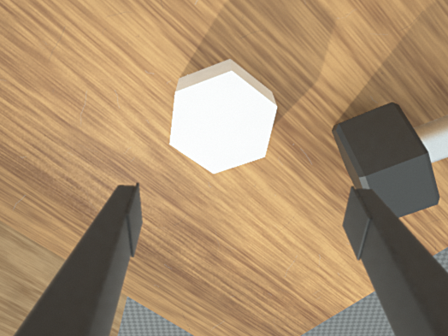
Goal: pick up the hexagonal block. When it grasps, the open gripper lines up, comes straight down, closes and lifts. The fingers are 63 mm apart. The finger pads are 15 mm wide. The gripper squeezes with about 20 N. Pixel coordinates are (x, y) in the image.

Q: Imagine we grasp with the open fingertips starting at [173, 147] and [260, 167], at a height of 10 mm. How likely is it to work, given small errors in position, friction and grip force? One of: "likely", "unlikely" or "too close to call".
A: unlikely
